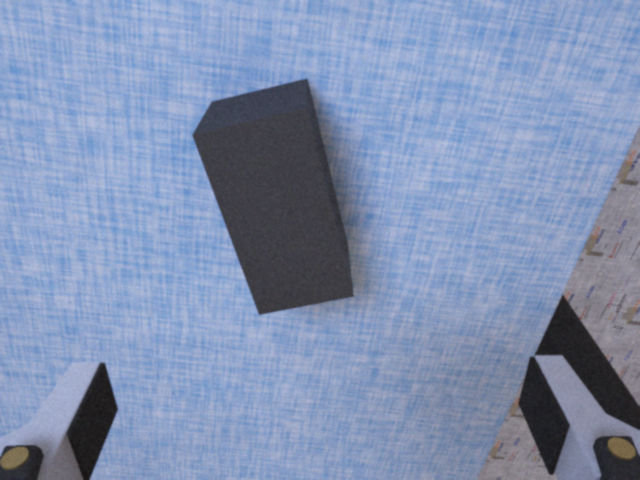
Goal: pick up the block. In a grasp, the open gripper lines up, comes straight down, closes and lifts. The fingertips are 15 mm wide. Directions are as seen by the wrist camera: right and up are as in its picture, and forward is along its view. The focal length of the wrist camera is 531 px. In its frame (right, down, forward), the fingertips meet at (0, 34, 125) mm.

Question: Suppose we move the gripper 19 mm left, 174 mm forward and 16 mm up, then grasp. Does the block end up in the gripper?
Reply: Yes

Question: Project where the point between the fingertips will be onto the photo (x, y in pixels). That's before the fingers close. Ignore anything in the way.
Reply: (286, 270)

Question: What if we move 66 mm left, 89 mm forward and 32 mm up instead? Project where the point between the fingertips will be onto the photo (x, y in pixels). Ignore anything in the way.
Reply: (155, 244)

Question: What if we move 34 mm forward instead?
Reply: (318, 352)

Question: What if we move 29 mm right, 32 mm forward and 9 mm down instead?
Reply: (414, 382)

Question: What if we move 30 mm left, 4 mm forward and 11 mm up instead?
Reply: (194, 334)

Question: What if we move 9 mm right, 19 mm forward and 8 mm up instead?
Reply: (351, 333)

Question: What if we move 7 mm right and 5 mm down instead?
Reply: (347, 404)

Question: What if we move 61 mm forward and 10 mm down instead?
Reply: (318, 364)
